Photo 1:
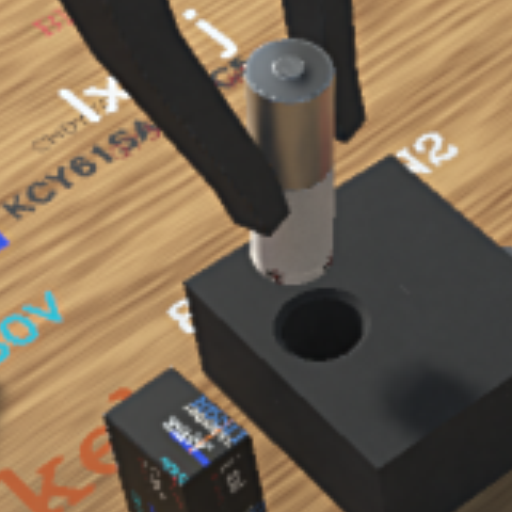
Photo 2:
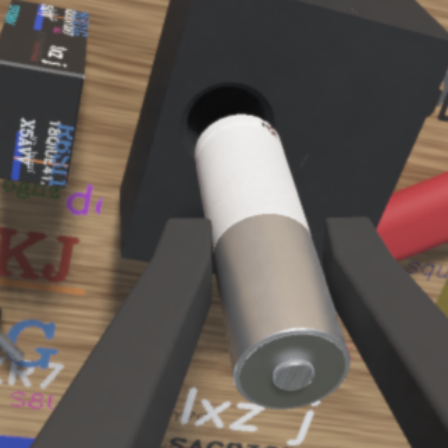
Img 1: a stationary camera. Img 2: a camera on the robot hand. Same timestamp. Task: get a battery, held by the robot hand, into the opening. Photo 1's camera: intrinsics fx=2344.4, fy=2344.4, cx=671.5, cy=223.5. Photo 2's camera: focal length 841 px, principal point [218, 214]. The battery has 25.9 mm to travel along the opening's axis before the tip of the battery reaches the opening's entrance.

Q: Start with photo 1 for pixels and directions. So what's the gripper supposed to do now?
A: Swing the battery's back end 5.1° left and 3.9° away from the camera, pivoting on its leading end. Move the battery 4.6 mm right and 3.5 mm toward the camera. Then guide it straight in.
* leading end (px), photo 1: [292, 253]
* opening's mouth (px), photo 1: [322, 324]
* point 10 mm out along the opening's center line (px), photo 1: [318, 300]
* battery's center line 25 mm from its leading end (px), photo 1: [291, 191]
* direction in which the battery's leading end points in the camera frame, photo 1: [-0.11, 0.63, 0.77]
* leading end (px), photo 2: [237, 152]
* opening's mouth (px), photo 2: [227, 127]
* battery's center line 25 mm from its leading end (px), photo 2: [253, 215]
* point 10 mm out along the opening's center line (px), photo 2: [232, 143]
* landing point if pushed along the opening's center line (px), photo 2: [225, 107]
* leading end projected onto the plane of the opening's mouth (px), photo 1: [303, 317]
